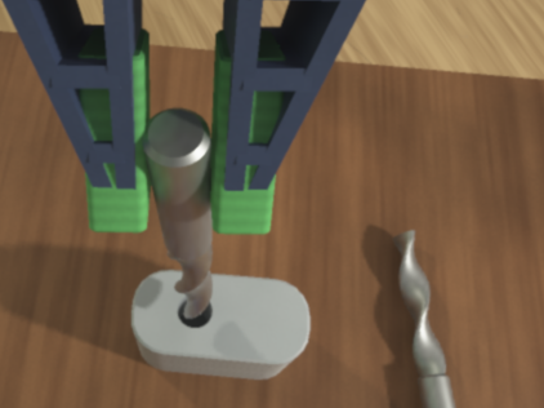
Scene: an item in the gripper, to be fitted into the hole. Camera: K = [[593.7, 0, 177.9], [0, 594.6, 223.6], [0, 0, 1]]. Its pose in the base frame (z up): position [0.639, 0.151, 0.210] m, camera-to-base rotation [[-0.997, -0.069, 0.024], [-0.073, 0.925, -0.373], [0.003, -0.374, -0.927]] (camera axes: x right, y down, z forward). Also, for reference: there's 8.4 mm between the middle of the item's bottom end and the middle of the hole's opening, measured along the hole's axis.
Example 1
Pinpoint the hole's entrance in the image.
(194, 310)
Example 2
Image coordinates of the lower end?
(195, 303)
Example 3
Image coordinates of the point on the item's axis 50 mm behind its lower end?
(188, 241)
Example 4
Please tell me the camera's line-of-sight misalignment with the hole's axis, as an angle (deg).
14 degrees
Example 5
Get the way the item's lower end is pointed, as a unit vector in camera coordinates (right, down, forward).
[0.06, 0.39, 0.92]
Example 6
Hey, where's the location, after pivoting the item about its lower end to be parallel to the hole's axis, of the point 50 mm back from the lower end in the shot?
(202, 245)
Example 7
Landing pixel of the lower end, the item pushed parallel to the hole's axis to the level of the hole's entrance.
(194, 310)
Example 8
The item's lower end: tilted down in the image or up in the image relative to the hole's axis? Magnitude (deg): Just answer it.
Down, 1 degree
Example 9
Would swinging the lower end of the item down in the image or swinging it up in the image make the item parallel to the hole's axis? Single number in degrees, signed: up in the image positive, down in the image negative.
1
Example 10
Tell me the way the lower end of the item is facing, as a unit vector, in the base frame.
[-0.06, 0.01, -1.00]
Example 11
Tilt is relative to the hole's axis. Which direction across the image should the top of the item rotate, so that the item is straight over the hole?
Right
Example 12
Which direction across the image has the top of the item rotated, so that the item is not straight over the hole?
Left
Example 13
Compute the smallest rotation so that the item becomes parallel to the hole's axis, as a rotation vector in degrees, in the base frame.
[-1, -4, 0]
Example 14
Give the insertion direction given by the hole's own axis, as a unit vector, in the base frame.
[0.00, 0.00, -1.00]
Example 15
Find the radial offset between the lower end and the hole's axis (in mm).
0 mm
